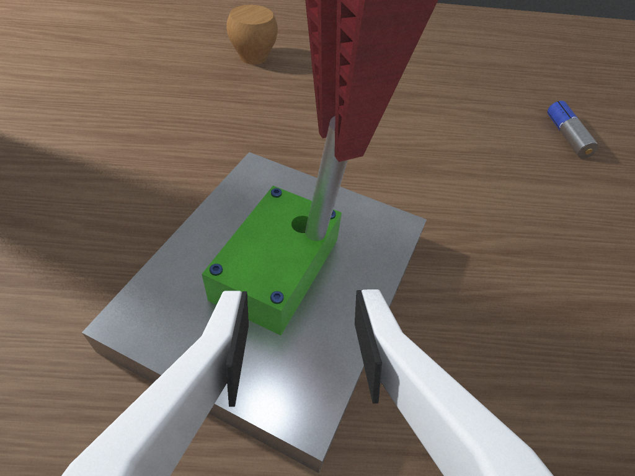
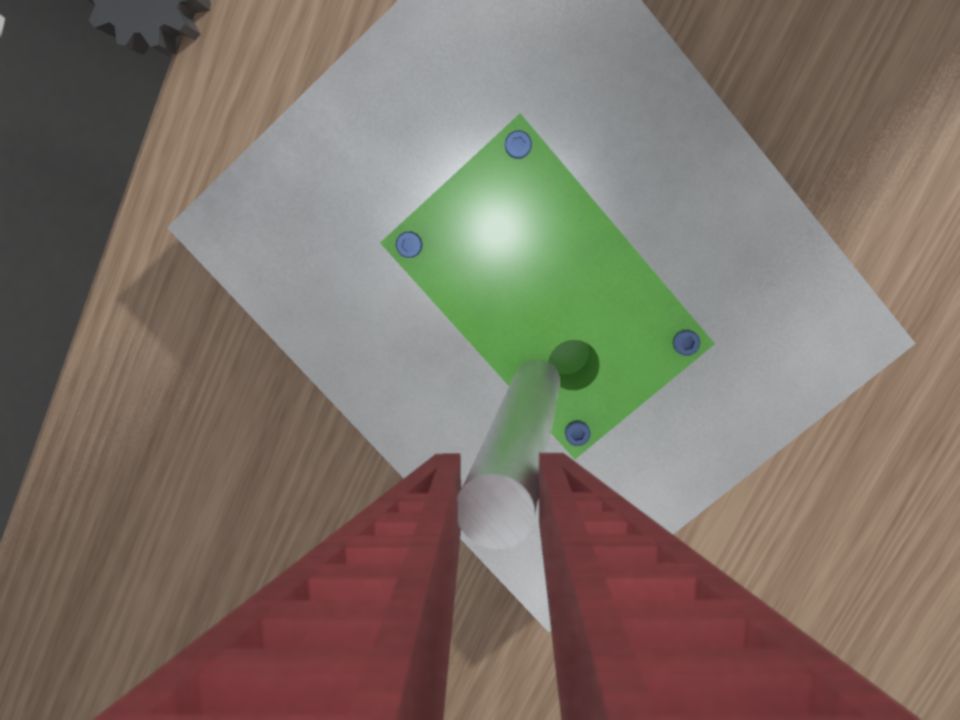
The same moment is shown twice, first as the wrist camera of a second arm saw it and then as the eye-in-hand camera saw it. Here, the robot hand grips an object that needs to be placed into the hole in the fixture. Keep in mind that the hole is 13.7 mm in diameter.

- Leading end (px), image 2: (537, 381)
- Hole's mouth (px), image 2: (573, 365)
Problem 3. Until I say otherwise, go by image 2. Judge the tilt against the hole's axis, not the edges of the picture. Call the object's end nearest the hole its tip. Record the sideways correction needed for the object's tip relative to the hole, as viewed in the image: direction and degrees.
Left, 7°
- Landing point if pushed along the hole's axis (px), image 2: (536, 379)
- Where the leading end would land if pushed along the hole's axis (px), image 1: (315, 234)
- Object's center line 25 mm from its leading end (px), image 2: (528, 407)
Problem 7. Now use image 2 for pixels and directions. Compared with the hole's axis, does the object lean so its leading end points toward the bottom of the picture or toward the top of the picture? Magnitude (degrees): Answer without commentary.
2 degrees up
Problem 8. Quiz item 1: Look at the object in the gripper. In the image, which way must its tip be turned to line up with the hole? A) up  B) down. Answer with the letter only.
B
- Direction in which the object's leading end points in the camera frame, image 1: [-0.15, 0.54, 0.83]
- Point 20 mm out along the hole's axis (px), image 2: (582, 381)
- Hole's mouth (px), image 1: (302, 224)
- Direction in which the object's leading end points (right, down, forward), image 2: [0.15, -0.21, 0.97]
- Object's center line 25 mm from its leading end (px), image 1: (322, 206)
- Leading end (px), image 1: (315, 232)
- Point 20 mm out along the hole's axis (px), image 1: (304, 200)
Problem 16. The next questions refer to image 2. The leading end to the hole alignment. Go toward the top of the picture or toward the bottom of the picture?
Up
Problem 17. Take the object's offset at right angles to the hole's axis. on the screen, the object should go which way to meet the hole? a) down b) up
b
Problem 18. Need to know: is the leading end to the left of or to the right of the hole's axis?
Left
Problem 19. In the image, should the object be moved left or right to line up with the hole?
Right
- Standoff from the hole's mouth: 2 mm
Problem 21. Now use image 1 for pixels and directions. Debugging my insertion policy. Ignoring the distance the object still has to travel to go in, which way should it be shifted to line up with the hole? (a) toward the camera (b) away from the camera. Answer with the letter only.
b
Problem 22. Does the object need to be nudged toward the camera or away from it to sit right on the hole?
Away from it
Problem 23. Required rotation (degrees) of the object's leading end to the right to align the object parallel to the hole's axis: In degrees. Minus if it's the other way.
5
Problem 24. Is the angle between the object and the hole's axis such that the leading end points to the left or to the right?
Left
